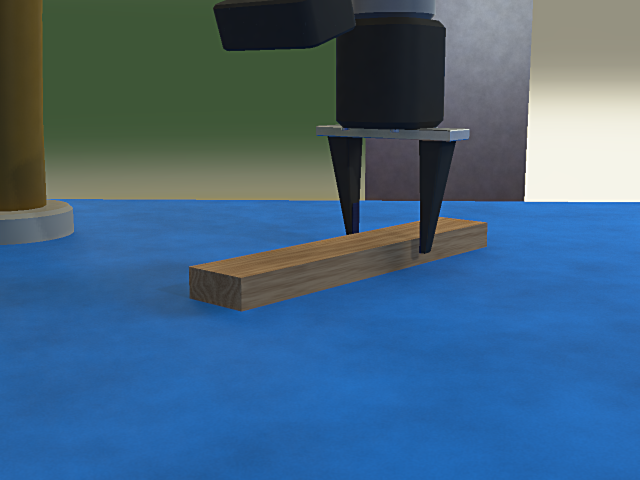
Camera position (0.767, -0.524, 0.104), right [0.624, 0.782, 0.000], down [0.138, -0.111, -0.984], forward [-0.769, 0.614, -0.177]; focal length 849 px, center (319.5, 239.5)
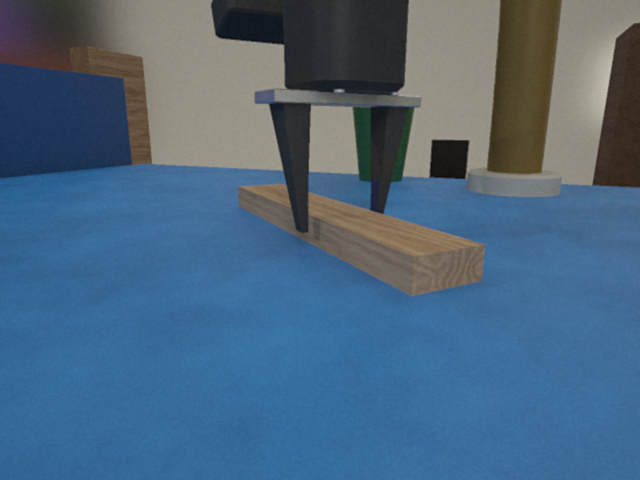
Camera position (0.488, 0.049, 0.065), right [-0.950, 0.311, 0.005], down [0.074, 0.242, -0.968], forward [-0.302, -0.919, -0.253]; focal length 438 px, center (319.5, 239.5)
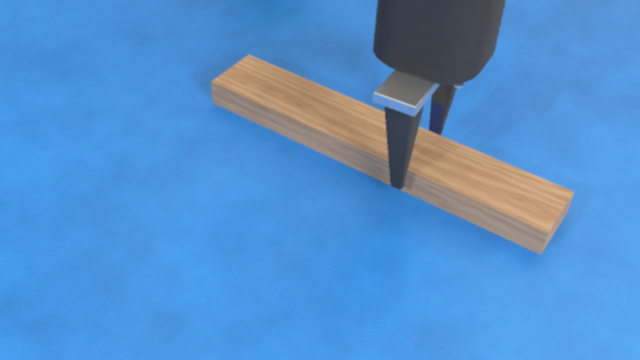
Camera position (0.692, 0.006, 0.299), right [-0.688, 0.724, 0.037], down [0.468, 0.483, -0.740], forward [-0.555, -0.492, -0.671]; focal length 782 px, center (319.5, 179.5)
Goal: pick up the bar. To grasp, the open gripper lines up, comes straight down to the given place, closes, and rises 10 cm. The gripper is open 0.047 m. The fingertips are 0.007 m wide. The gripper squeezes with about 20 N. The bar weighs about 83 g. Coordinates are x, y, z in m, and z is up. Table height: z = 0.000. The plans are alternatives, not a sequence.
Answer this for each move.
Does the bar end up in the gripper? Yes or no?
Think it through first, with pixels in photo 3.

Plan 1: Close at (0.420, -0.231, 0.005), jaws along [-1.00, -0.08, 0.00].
Open fingertips: (301, 158) and (350, 121)
Their height above the table: 0.005 m
Way in: a finger hits the bar at (356, 108).
Answer: No

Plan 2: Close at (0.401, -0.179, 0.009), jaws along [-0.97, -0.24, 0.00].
Open fingertips: (398, 184) and (432, 138)
Their height above the table: 0.009 m
Way in: clear.
The fingers overlap it by 0.007 m from their tips.
Width at the pads: 0.038 m
Once gripped, the pads press on it about 5° from head-on.
Weight: about 83 g
Center of mass: (378, 143), 0.026 m horizontally from the middle of where it's gripped
The pads can hold that.
Answer: Yes

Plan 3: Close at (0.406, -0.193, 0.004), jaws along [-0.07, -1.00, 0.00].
Open fingertips: (361, 141) and (420, 181)
Their height above the table: 0.004 m
Way in: a finger hits the bar at (366, 122).
Answer: No

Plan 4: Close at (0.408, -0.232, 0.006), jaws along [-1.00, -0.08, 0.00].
Open fingertips: (314, 147) and (362, 111)
Their height above the table: 0.006 m
Way in: clear.
The fingers overlap it by 0.011 m from their tips.
Width at the pads: 0.038 m
Once gripped, the pads press on it about 5° from head-on.
Weight: about 83 g
Center of mass: (378, 143), 0.028 m horizontally from the middle of where it's gripped
The pads can hold that.
Answer: Yes

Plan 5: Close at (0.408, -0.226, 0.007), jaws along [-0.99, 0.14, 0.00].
Open fingertips: (315, 146) and (375, 117)
Their height above the table: 0.007 m
Way in: clear.
The fingers overlap it by 0.009 m from their tips.
Width at the pads: 0.041 m
Once gripped, the pads press on it about 15° from head-on.
Weight: about 83 g
Center of mass: (378, 143), 0.022 m horizontally from the middle of where it's gripped
The pads can hold that.
Answer: Yes

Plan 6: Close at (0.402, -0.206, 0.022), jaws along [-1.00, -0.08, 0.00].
Open fingertips: (356, 142) and (403, 105)
Their height above the table: 0.022 m
Way in: clear.
Between the pads: nothing. They close 0.006 m short of it.
Answer: No
